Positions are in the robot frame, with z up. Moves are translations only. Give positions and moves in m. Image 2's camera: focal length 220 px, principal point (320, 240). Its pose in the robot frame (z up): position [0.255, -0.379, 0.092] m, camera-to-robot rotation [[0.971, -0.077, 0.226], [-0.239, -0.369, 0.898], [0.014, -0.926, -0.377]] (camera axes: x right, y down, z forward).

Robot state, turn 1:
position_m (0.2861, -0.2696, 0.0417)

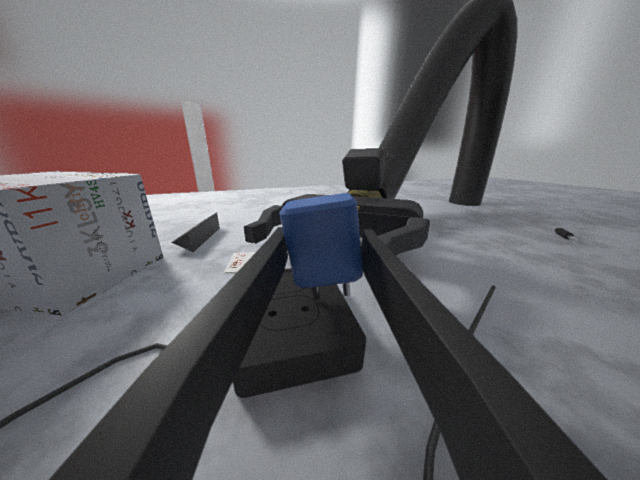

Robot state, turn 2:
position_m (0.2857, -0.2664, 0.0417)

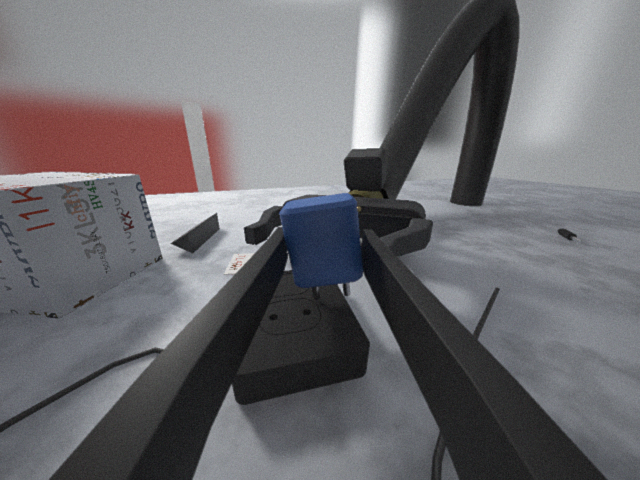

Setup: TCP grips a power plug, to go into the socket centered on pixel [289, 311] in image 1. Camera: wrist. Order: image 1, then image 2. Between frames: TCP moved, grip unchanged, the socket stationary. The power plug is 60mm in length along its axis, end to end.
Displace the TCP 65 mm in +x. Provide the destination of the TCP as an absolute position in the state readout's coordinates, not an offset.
(0.3507, -0.2664, 0.0417)
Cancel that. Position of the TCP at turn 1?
(0.2861, -0.2696, 0.0417)
